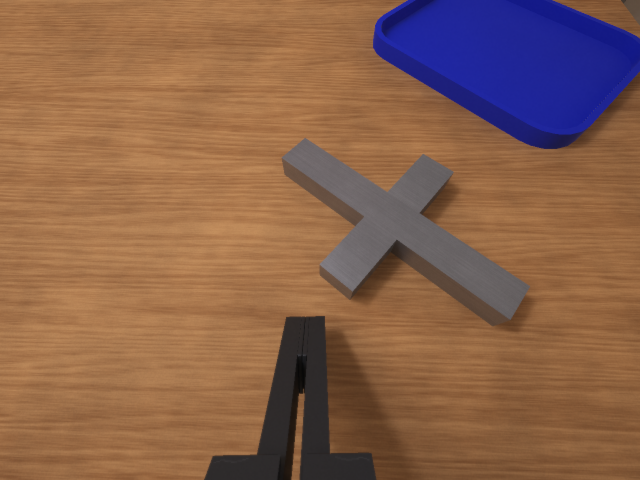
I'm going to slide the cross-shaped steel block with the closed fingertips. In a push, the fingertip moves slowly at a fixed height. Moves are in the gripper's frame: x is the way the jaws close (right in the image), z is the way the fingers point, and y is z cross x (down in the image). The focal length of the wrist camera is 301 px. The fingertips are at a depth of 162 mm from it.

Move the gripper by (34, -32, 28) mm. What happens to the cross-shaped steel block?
It slides along with almost no turn.

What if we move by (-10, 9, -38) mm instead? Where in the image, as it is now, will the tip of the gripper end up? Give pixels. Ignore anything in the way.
(279, 402)

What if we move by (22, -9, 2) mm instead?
(346, 315)

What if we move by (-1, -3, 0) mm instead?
(304, 328)
